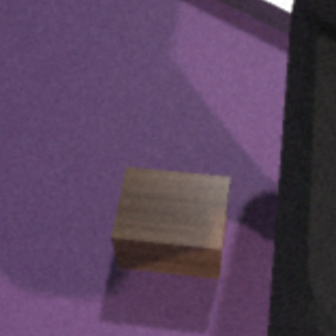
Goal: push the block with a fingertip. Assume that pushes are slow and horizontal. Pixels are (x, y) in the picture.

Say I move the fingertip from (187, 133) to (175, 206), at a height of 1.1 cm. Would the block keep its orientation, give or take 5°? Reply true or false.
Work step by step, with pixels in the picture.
In the picture, it goes mostly down.
The center of mass is at (173, 223).
The push's line passes through the center of mass.
Pushing down, through the center of mass, slides it with almost no turn.
Answer: true
